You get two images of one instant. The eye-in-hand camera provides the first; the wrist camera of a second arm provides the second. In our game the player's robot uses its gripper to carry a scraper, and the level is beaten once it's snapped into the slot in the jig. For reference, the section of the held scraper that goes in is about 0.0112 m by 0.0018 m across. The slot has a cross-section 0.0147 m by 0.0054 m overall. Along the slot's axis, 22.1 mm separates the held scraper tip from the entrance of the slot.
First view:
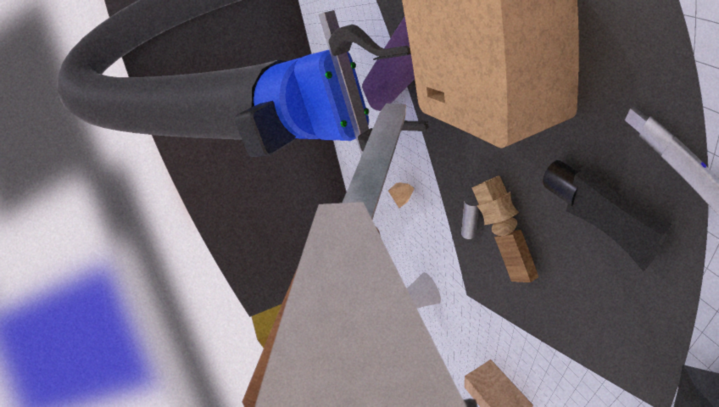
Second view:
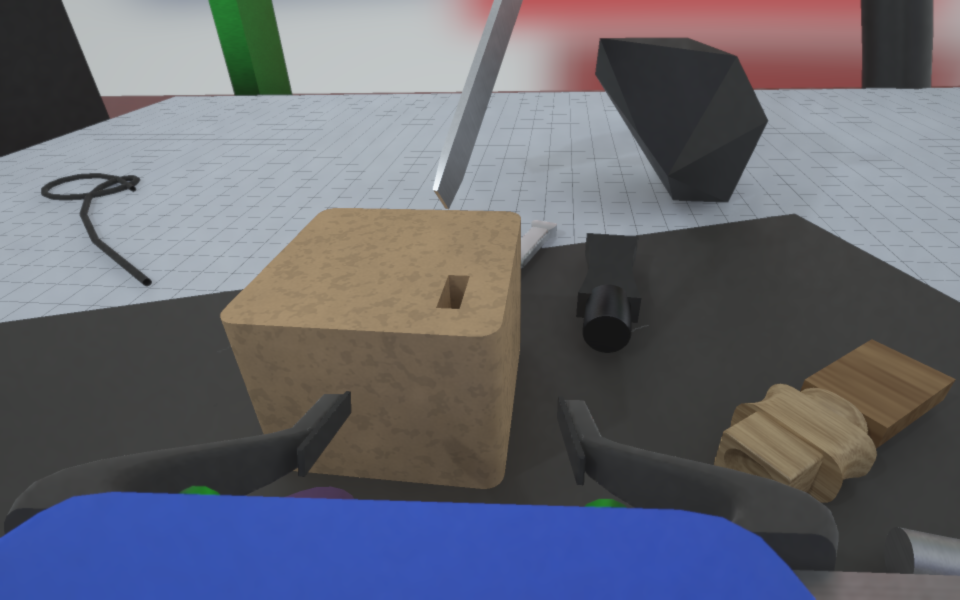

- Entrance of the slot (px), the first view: (435,94)
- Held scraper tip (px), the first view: (396,104)
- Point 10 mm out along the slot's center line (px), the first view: (417,100)
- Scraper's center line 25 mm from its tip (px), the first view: (383,139)
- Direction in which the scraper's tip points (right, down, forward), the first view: [0.27, -0.73, 0.62]
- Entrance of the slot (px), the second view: (453,291)
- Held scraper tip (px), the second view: (441,199)
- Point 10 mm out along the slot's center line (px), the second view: (450,252)
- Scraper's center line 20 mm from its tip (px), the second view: (469,118)
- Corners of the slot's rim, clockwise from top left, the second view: (448,275), (469,275), (459,309), (435,308)
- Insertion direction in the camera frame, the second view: [0.04, 0.84, 0.54]
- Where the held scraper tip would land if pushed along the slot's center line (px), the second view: (448,288)
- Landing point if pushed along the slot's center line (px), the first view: (436,92)
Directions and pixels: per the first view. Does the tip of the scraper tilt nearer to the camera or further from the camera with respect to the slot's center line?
Further
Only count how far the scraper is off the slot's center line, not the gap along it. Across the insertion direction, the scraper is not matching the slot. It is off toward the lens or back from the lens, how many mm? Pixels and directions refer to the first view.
Toward the lens, 1.4 mm.
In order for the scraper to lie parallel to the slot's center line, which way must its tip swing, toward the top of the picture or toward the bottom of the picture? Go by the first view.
Down
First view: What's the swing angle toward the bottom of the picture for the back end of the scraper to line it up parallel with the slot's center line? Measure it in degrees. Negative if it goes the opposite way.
-27
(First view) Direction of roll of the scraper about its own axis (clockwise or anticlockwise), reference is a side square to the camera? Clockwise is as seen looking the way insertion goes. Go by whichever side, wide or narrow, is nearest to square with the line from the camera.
Anticlockwise
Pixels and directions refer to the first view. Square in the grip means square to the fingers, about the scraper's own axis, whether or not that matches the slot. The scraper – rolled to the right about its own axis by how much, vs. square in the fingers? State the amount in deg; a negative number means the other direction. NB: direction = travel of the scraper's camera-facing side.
-5
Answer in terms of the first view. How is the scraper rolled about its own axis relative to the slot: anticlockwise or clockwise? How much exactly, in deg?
11° clockwise
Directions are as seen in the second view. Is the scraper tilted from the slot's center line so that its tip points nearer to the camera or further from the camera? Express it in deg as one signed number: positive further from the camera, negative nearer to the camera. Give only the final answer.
-44
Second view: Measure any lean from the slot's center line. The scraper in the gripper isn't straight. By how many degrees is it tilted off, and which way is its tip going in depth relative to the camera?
44°, tip toward the camera
